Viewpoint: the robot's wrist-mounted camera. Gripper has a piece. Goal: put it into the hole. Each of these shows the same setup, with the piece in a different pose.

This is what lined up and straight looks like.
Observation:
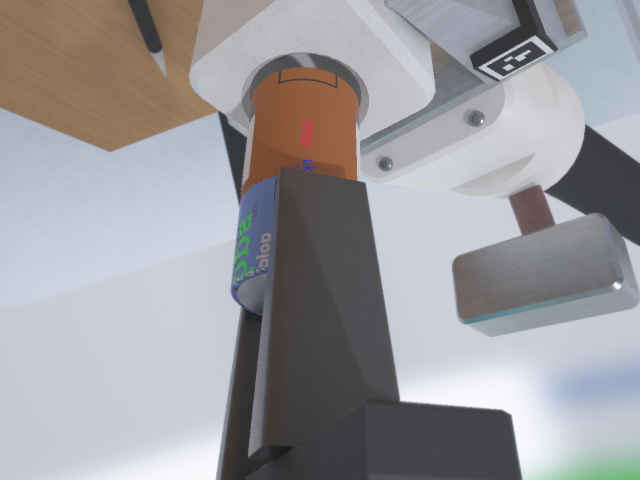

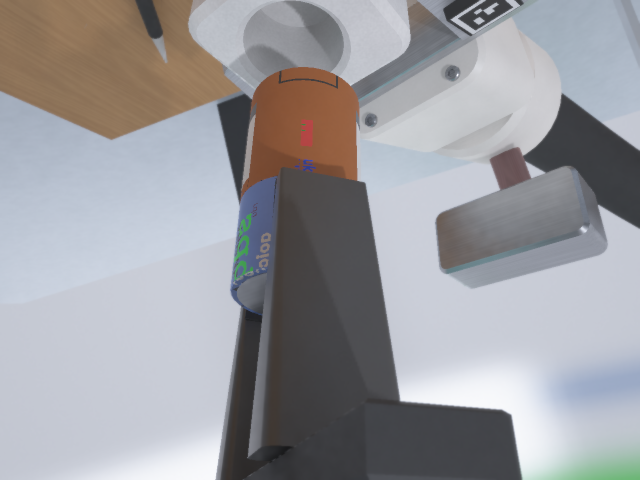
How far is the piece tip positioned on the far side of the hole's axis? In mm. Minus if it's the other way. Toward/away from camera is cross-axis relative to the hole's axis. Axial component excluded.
-3
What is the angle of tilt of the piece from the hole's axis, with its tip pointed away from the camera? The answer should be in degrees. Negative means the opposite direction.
0.0
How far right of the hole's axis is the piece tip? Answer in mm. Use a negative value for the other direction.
4
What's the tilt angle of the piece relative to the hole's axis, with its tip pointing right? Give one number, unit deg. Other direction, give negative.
0.2
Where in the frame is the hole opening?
(293, 50)
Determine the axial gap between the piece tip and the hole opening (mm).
24 mm

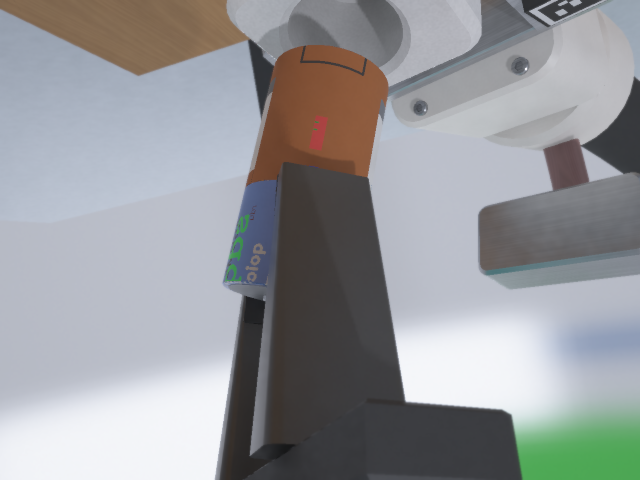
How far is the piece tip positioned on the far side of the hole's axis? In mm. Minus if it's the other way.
-1
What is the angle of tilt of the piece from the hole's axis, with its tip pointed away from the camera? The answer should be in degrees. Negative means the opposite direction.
-8.9
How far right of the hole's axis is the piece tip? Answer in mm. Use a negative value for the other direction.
-2
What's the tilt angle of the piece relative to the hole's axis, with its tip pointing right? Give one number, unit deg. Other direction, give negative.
5.1
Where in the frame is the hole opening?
(344, 40)
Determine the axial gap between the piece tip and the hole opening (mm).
13 mm

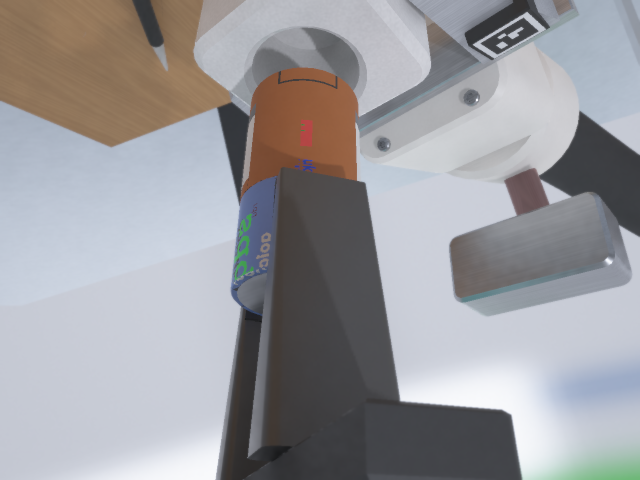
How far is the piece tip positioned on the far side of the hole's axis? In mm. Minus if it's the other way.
0
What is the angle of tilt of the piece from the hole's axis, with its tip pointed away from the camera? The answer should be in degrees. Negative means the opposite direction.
0.1
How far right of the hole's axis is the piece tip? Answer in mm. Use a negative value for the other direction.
0
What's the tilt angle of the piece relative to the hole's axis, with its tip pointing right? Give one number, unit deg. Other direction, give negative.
-0.1
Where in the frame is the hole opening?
(305, 78)
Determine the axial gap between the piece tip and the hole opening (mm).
10 mm

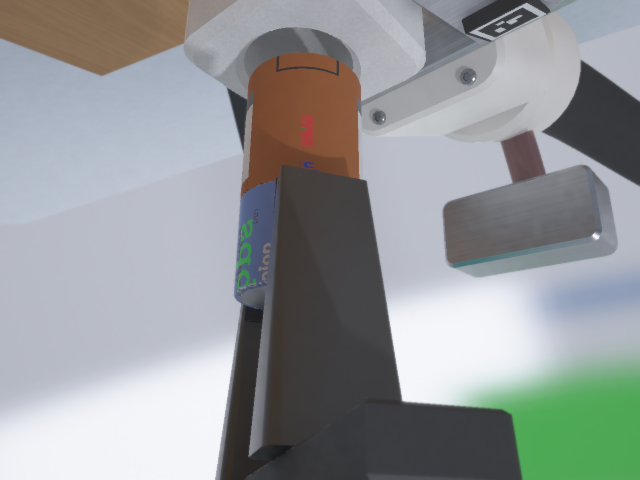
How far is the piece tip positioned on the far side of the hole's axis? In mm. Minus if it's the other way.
-6
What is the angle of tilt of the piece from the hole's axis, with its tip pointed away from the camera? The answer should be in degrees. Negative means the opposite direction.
0.0
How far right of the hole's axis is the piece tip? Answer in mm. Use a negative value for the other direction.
2
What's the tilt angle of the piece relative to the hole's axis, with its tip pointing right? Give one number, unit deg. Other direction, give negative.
0.0
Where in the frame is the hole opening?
(298, 73)
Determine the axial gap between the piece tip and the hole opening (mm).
10 mm

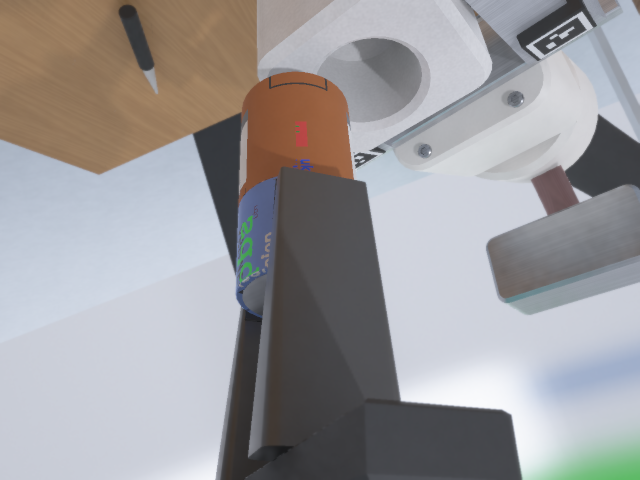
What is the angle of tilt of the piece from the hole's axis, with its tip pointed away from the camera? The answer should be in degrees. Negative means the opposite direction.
0.8
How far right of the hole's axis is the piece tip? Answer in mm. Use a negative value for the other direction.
-19
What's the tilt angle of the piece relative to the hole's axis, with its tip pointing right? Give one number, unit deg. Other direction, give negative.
0.7
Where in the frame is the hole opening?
(369, 89)
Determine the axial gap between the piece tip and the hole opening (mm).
6 mm
